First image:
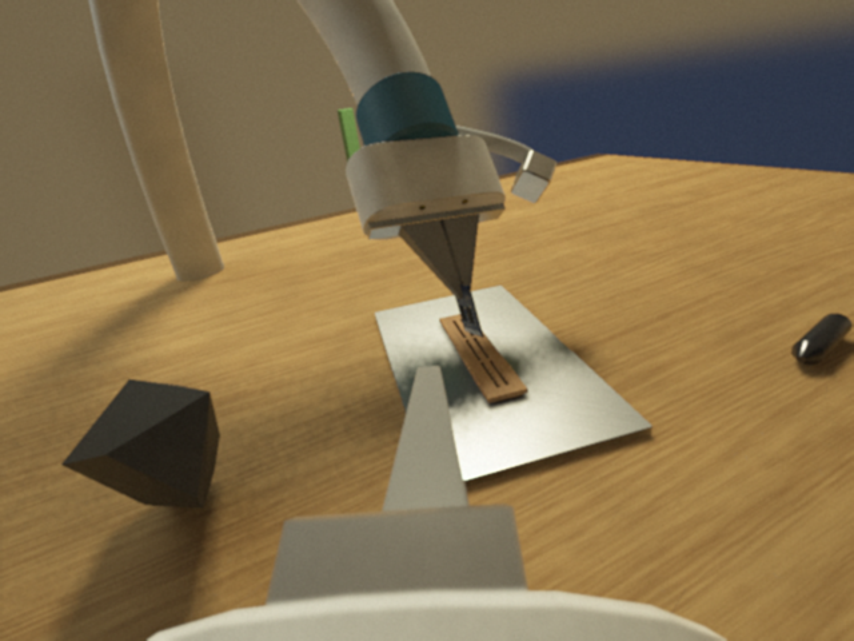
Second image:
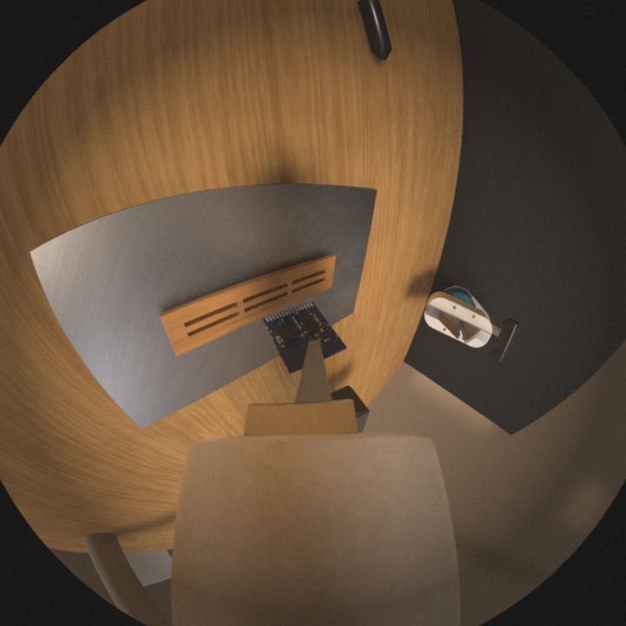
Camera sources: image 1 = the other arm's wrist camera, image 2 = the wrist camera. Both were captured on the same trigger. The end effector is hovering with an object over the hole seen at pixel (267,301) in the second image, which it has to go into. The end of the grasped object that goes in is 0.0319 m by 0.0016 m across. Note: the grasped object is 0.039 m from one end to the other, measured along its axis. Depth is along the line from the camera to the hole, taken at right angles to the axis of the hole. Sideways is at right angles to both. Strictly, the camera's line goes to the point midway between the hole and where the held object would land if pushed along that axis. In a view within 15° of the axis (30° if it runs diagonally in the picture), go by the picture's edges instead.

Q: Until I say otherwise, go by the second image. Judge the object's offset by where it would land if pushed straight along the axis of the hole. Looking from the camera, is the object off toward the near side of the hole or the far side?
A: Far side
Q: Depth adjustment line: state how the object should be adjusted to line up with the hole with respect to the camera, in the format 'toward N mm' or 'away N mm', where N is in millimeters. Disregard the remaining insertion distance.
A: toward 2.3 mm
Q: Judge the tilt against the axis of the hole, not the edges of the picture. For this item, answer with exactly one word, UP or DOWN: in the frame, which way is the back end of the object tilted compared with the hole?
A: DOWN
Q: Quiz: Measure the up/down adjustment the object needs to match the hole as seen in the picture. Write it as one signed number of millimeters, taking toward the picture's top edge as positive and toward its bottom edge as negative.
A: -3.5 mm
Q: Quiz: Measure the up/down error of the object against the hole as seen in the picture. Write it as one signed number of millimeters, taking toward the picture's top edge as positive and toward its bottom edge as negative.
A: +3.5 mm
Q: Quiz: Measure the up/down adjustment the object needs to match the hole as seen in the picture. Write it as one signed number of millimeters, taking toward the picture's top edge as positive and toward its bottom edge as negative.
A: -3.5 mm
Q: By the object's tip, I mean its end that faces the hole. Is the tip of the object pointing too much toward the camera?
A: No
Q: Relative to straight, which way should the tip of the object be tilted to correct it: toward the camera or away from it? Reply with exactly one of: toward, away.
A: toward
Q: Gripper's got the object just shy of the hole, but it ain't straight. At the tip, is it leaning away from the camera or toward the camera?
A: Away
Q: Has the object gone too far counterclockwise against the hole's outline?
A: Yes
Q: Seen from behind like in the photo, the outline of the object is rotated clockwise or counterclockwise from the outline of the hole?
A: counterclockwise
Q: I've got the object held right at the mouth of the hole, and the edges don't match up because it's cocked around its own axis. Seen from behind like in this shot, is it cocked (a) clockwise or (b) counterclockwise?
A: b
